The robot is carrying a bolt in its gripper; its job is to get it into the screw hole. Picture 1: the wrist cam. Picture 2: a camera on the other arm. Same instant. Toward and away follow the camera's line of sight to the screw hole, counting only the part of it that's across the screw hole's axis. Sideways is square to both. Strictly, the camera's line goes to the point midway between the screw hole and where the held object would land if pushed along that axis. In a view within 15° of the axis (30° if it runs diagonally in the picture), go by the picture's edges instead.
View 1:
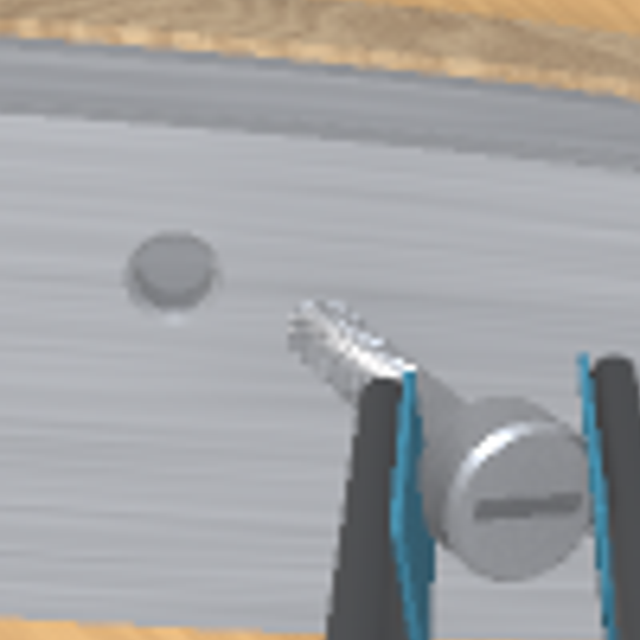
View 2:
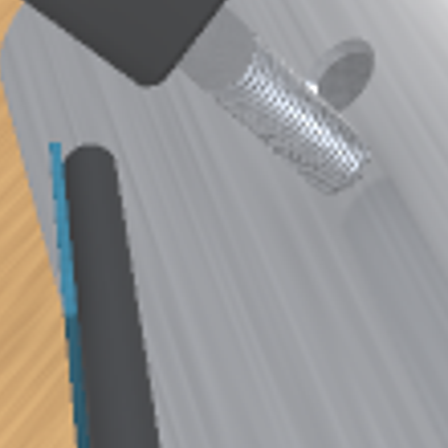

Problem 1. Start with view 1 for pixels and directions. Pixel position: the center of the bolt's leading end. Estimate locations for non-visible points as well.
[318, 329]
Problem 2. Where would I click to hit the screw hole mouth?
[174, 278]
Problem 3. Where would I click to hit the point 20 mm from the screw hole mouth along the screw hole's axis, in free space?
[172, 348]
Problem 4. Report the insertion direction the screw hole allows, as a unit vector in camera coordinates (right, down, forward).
[-0.18, -0.43, 0.88]
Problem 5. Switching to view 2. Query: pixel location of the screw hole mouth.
[336, 78]
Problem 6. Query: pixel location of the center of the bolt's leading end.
[338, 162]
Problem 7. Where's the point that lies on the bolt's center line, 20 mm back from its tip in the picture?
[254, 85]
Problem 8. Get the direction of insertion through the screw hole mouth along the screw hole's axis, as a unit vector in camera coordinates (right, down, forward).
[0.72, 0.49, 0.49]
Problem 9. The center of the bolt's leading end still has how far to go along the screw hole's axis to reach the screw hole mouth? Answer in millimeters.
3 mm
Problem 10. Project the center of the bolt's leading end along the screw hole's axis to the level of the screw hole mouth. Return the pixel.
[357, 178]
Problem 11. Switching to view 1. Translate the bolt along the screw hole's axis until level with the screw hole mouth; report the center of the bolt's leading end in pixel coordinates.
[316, 318]
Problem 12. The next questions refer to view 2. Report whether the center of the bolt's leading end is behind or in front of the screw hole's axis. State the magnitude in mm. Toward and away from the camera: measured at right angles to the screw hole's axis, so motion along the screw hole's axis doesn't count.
16 mm in front
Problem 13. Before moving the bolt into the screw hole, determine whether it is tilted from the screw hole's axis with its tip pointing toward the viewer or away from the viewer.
Away
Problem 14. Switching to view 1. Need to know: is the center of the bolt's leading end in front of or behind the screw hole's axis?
Behind
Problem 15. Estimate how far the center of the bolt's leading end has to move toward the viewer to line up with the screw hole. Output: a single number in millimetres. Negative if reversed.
6
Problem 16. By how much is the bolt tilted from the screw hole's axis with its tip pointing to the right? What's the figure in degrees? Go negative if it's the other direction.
-16
